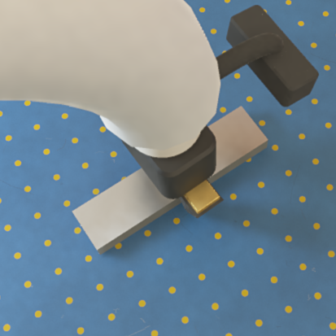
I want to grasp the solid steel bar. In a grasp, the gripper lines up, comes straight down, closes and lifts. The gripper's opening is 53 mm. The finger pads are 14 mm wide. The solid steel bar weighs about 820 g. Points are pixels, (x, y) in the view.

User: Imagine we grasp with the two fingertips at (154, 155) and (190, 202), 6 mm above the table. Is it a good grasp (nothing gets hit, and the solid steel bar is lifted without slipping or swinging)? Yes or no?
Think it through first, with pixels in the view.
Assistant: Way in: clear.
The fingers overlap it by 10 mm from their tips.
Width at the pads: 39 mm
Once gripped, the pads press on it head-on.
Weight: about 820 g
Center of mass: (172, 178), 1 mm horizontally from the middle of where it's gripped
The pads can hold that.
Answer: Yes
